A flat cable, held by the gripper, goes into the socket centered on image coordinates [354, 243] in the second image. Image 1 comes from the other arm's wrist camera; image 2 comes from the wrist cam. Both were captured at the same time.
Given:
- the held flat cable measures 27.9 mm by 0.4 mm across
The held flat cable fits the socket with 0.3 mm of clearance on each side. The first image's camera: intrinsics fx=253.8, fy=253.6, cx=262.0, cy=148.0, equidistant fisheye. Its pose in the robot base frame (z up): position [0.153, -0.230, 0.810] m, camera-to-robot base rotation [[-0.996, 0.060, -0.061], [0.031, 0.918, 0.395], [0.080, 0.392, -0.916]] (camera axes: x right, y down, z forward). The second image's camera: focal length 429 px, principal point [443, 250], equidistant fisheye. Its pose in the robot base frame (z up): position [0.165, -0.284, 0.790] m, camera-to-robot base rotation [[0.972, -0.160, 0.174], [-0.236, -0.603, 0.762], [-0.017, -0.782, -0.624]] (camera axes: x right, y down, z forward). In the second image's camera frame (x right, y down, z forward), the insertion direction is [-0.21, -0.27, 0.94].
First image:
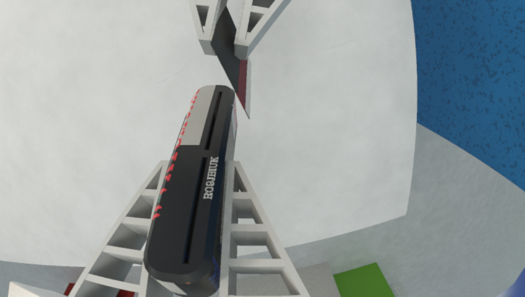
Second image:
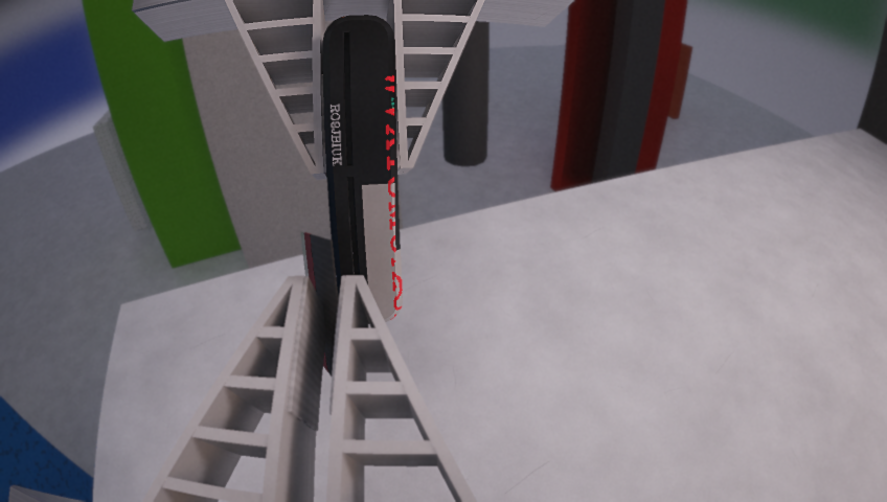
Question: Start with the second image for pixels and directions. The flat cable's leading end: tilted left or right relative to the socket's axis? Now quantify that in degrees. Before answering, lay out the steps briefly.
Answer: Leading end at [308, 296]
20 mm back along its center line: [331, 318]
If it were straight, that would be at [299, 338]
The difference has a component of 29.9 px right
At about 5.77 px/mm, that's 29.9 / 5.77 = 5.2 mm
Its rear end leans asin(5.2 / 20) = 15° that way, so its leading end points left
So: 15° left
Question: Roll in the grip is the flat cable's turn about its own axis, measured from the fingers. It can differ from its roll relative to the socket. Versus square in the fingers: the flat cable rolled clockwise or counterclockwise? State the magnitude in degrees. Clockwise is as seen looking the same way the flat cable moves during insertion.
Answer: 4° counterclockwise
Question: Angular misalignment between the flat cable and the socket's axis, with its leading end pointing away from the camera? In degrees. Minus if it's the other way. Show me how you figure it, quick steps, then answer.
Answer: Leading end at [308, 296]
20 mm back along its center line: [331, 318]
If it were straight, that would be at [299, 338]
The difference has a component of 20.6 px towards the camera
At about 5.21 px/mm, that's 20.6 / 5.21 = 4.0 mm
Its rear end leans asin(4.0 / 20) = 12° that way, so its leading end points away from the camera
So: 12
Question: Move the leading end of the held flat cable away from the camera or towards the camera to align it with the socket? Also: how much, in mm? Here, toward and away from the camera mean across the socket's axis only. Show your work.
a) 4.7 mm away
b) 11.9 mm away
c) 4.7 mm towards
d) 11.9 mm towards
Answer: The second image: leading end at [308, 296], socket at [354, 243]
The first image: leading end at [250, 87], socket at [214, 116]
Let g be the gap along the axis, d the offset away from the second image's camera, and s the offset to the right in the second image
s ≈ -8.5 mm
In the second image it looks 10.7 mm out along the axis: 0.25 g + 0.95 d + 0.18 s = 10.7
In the first image it looks 7.3 mm out along the axis: 0.8 g + 0.54 d + 0.26 s = 7.3
Solving: g = 3.9 mm, d = 11.9 mm
So: d
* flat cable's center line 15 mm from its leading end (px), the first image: [233, 50]
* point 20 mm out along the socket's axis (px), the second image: [355, 272]
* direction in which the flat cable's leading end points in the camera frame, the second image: [-0.49, -0.09, 0.87]
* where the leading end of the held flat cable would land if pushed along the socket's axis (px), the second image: [310, 289]
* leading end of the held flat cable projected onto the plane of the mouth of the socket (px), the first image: [250, 97]
